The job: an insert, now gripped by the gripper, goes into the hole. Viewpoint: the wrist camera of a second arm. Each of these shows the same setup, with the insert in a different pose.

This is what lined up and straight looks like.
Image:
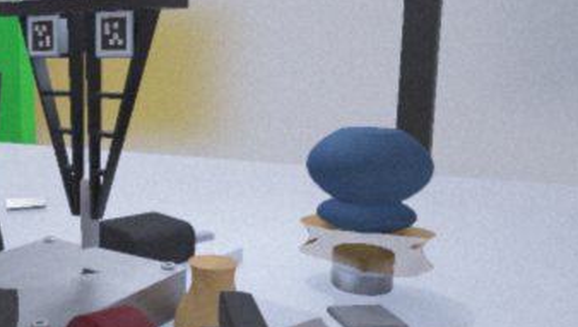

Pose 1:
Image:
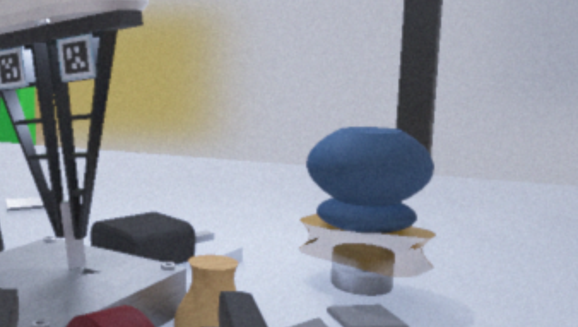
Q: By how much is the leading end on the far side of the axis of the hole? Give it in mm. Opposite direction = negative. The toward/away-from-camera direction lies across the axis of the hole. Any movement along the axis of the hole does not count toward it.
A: 5

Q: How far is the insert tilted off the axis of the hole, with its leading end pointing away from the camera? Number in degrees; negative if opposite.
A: -4

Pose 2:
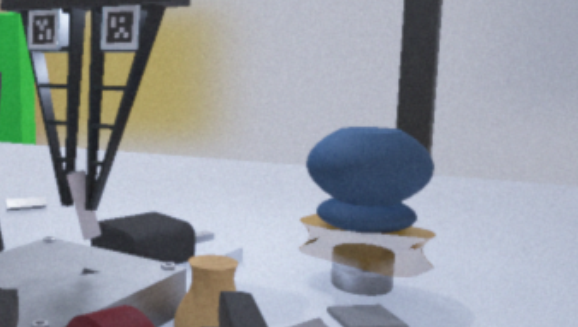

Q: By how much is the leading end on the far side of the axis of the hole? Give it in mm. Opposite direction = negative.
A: 4

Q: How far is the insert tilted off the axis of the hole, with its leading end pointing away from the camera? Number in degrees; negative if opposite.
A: -2

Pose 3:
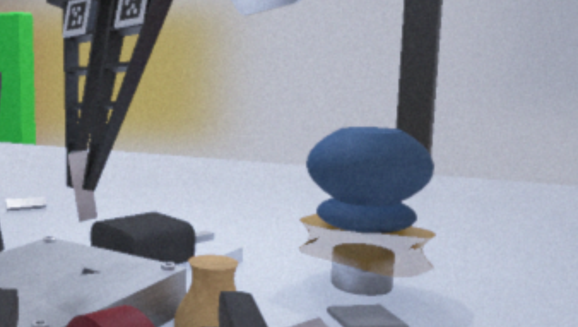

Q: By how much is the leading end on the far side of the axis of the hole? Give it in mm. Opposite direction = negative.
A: -1

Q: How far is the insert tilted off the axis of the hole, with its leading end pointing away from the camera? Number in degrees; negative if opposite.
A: 1

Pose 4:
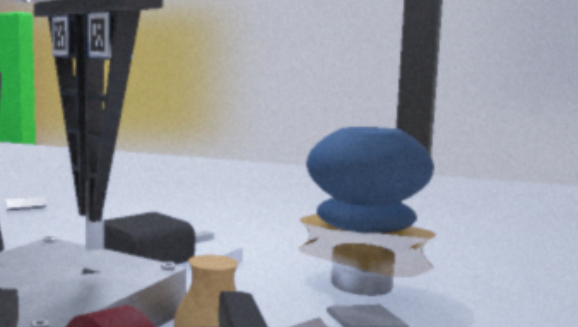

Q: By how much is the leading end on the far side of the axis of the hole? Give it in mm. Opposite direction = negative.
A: -2

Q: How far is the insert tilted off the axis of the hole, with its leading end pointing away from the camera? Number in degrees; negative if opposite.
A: 1

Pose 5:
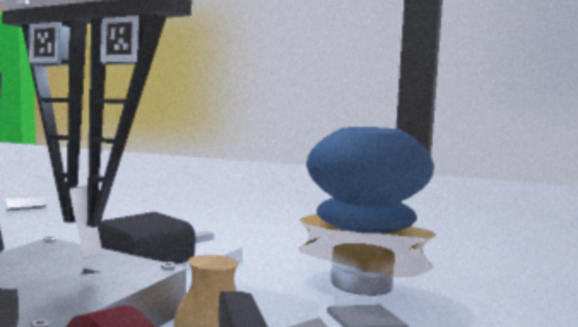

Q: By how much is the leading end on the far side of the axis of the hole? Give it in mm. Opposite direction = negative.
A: -6

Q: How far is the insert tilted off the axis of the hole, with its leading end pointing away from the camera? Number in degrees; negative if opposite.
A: -9

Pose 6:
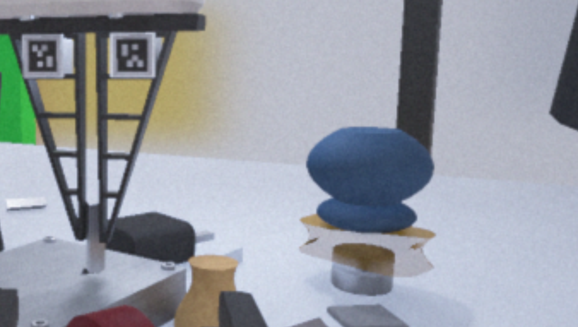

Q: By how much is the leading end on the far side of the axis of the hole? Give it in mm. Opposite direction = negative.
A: -8

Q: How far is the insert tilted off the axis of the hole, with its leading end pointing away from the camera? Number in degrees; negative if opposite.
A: 0

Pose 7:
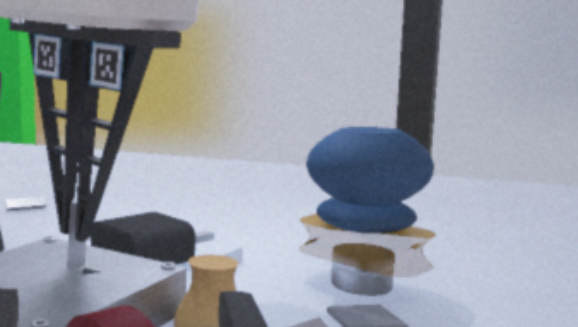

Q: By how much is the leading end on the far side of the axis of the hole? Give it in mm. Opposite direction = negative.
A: 5

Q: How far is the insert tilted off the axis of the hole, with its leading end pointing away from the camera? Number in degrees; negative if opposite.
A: 4
